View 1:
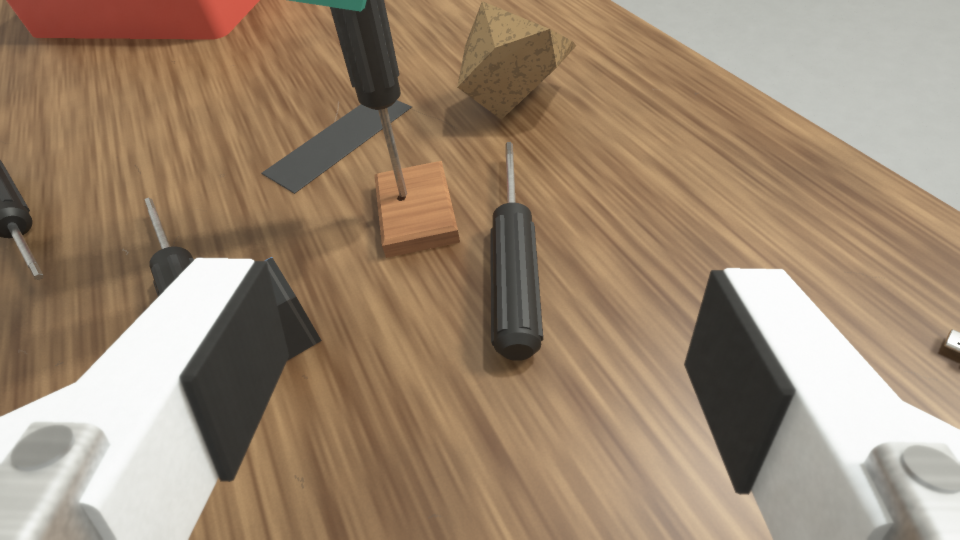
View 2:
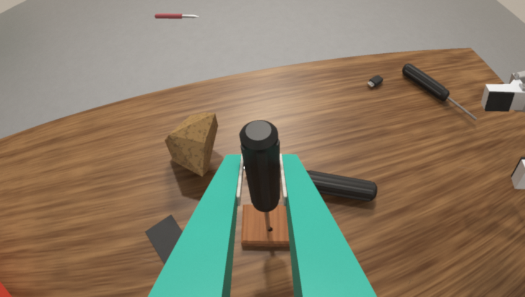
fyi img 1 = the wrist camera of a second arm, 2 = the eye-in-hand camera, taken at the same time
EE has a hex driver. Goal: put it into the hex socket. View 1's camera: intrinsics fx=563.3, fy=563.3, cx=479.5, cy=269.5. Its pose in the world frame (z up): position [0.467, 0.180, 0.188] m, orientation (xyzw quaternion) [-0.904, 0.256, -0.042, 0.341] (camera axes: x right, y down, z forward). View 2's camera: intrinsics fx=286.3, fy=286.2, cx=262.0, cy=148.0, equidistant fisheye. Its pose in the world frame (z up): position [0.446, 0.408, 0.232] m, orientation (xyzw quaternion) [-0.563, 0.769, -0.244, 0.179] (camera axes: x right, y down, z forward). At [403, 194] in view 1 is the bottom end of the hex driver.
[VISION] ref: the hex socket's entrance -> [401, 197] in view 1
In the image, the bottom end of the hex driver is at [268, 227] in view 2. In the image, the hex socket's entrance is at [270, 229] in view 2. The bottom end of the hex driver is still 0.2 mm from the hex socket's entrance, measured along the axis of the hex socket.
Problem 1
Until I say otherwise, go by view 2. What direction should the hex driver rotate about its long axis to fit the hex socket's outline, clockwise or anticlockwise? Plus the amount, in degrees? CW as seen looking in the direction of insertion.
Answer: Hard to tell from this view: probably between 24° clockwise and 20° anticlockwise. A closer look or another angle would help.
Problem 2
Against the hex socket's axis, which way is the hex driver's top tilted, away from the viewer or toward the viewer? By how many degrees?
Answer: away, 1°
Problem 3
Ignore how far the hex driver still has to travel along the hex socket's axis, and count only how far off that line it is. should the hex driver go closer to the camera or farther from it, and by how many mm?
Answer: closer to the camera, 1.1 mm
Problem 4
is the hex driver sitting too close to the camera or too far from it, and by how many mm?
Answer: too far from the camera, 1.1 mm
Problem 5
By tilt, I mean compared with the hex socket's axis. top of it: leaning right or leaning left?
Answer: left
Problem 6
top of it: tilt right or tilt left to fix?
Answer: right
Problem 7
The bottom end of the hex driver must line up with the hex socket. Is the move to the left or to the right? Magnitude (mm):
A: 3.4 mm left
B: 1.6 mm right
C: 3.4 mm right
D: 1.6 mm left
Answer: B
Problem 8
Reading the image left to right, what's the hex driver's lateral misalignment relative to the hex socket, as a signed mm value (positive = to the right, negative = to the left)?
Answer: -1.6 mm
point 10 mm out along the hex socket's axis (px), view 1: [396, 181]
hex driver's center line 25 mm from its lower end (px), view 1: [392, 151]
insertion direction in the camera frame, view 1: [0.10, 0.64, 0.76]
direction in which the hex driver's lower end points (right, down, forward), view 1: [0.09, 0.68, 0.73]
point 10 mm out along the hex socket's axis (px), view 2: [270, 225]
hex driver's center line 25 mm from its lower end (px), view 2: [267, 216]
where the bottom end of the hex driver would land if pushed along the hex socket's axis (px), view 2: [268, 227]
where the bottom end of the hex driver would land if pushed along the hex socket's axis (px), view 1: [403, 195]
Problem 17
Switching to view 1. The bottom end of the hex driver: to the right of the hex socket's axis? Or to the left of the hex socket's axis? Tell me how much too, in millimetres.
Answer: right, 1.3 mm
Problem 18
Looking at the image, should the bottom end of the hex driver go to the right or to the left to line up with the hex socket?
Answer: left
